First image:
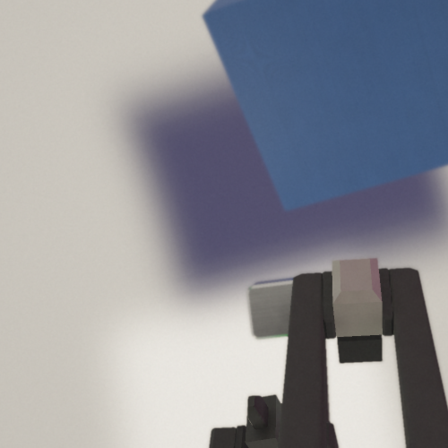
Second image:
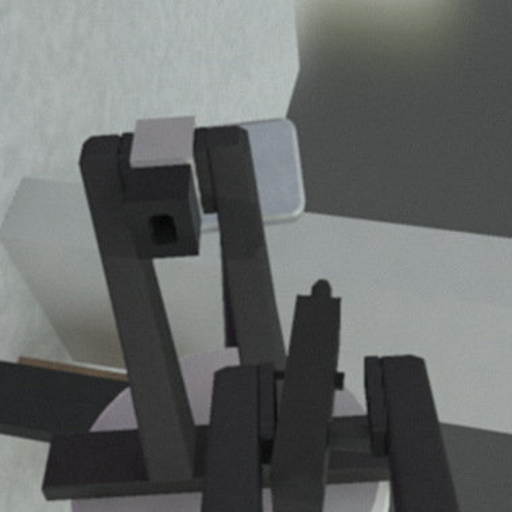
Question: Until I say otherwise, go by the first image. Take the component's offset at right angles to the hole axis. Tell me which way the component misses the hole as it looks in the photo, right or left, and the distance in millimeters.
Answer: Left, 27 millimeters
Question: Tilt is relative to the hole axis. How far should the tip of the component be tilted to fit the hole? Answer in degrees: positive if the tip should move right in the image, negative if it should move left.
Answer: +8°
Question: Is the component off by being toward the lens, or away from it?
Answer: Toward the lens, 10 mm.
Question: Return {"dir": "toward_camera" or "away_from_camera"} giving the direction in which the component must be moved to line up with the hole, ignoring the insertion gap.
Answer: {"dir": "away_from_camera"}
